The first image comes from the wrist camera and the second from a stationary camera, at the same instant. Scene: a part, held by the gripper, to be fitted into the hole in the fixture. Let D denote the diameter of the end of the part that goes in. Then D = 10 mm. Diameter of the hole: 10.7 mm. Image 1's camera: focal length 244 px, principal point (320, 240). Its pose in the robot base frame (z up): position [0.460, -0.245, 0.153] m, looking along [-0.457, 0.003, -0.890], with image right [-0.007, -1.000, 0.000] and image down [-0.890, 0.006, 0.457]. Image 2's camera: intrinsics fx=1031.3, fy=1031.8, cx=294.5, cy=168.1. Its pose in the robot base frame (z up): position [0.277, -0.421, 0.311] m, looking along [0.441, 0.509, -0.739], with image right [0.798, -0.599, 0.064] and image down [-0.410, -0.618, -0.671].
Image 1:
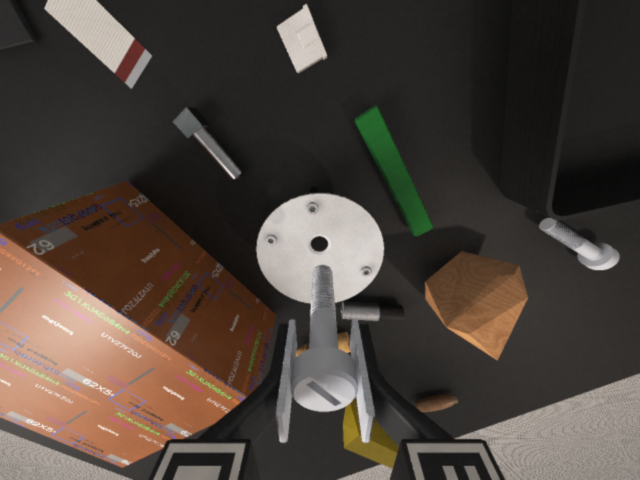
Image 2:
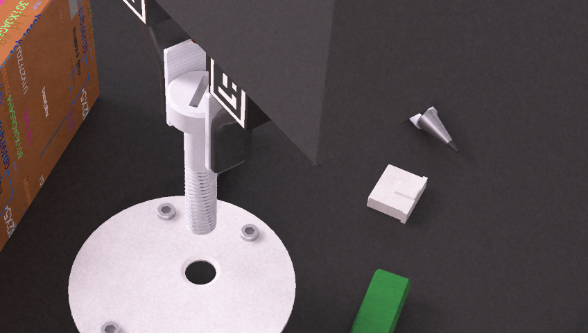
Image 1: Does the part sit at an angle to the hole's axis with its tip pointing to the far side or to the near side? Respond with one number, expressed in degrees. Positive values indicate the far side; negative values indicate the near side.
0
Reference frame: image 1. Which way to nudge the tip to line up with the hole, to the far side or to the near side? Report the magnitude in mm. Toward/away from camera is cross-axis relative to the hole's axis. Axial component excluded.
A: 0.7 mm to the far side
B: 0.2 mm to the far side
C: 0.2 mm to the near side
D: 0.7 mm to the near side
D
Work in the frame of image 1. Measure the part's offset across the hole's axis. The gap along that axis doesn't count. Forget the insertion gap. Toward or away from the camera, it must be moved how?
Toward the camera
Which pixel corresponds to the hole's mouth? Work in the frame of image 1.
(319, 244)
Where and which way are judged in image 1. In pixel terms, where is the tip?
(322, 272)
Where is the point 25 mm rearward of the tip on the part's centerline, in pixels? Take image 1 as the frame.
(323, 308)
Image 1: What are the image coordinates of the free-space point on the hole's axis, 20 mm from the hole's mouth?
(319, 263)
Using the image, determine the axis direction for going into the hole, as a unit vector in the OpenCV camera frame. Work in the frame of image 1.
[0.00, -0.46, 0.89]
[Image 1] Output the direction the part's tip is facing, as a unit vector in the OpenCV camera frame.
[0.00, -0.46, 0.89]
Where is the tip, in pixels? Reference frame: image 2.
(201, 224)
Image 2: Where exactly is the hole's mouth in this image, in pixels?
(200, 270)
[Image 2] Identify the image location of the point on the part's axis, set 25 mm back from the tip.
(200, 171)
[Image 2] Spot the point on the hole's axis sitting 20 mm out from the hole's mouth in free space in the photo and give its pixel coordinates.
(200, 234)
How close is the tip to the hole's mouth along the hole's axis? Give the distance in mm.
27.3 mm
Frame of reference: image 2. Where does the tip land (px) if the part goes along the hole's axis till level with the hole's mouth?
(201, 274)
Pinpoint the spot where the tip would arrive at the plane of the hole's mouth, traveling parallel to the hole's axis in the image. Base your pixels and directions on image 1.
(322, 245)
